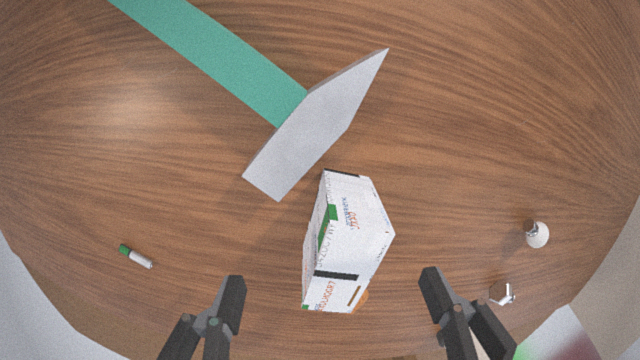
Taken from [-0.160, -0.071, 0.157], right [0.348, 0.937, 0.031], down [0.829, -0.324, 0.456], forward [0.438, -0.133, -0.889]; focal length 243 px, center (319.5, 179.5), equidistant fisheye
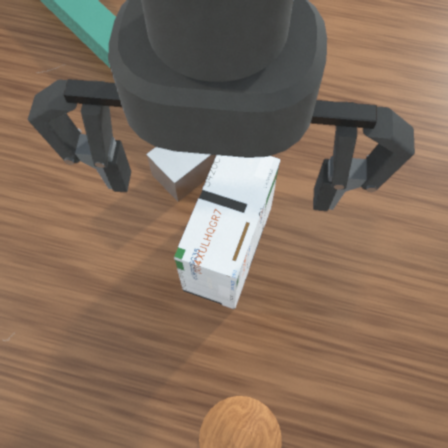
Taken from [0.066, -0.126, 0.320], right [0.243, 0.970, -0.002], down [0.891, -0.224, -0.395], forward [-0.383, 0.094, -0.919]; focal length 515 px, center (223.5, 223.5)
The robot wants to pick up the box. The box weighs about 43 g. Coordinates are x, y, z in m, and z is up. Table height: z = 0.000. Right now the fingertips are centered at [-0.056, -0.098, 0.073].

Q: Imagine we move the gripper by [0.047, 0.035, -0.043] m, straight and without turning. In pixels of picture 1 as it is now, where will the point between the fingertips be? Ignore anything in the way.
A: [391, 261]

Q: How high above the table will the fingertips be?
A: 0.030 m

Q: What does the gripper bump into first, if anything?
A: The box

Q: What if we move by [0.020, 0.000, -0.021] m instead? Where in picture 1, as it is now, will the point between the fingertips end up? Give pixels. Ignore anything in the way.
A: [341, 275]

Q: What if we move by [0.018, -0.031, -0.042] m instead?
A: [299, 262]

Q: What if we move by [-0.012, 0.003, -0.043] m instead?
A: [328, 219]

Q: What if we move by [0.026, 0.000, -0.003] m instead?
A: [346, 302]

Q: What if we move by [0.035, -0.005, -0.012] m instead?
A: [342, 300]

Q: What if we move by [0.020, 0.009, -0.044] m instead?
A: [350, 249]

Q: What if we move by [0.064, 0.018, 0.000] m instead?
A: [385, 324]
